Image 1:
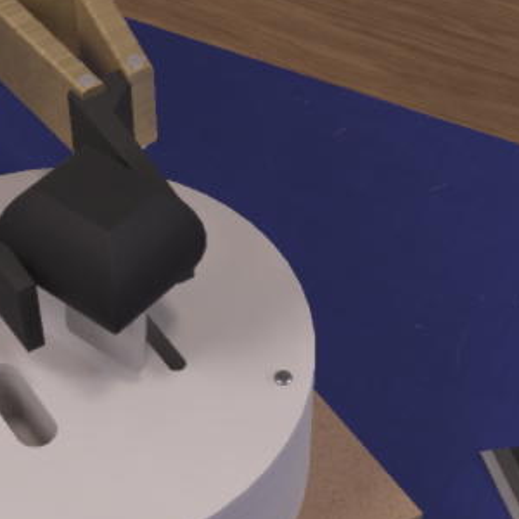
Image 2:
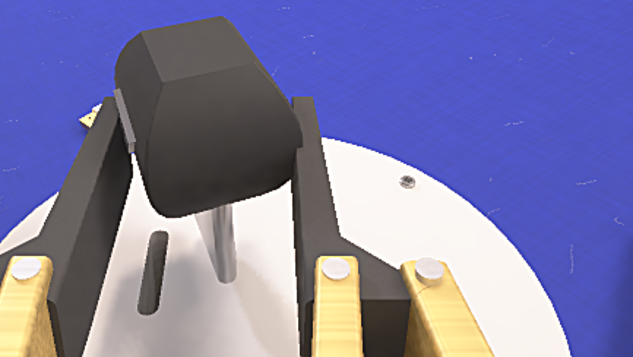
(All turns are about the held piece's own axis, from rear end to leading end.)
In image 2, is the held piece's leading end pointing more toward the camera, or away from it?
Away
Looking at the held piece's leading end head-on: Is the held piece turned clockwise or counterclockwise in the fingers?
Clockwise
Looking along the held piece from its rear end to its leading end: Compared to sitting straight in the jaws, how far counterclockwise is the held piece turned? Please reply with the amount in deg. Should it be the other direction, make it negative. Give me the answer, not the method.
19.7
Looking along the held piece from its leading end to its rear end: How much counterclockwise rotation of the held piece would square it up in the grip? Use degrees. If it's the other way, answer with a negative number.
19.7
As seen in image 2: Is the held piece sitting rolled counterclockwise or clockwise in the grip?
Counterclockwise
